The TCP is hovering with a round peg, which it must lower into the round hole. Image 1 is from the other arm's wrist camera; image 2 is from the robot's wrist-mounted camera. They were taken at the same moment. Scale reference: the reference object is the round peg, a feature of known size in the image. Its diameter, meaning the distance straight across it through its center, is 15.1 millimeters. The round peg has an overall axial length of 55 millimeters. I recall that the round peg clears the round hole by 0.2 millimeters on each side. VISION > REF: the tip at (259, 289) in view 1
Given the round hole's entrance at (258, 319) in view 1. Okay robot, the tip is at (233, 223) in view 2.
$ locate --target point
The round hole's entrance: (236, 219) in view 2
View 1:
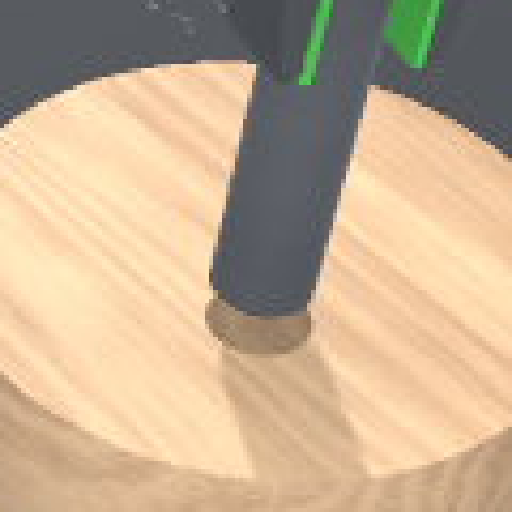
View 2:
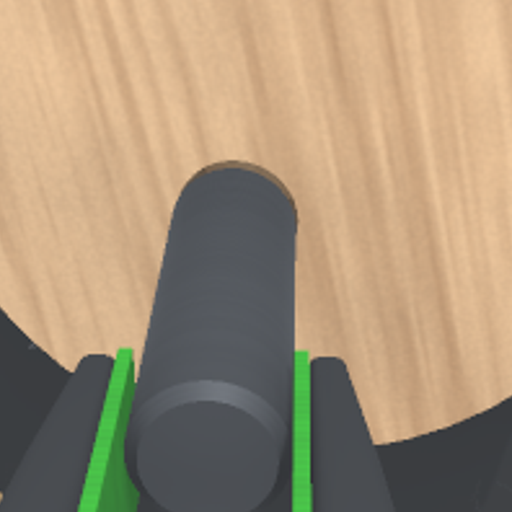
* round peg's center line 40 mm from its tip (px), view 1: (318, 55)
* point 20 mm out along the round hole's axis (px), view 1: (276, 212)
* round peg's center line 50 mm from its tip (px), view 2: (211, 432)
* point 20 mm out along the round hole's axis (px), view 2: (214, 288)
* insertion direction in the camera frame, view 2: [0.08, -0.53, 0.85]
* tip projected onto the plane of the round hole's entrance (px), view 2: (238, 209)
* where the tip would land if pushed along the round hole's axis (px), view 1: (256, 313)
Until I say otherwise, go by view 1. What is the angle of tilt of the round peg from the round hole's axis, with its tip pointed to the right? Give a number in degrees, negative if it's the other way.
-3.6
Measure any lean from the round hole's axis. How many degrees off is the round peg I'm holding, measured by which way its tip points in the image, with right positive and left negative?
-3.6°
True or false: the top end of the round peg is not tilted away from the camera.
False
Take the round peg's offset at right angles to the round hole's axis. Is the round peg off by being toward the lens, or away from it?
Away from the lens, 1.2 mm.
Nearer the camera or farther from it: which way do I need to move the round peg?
Nearer the camera.
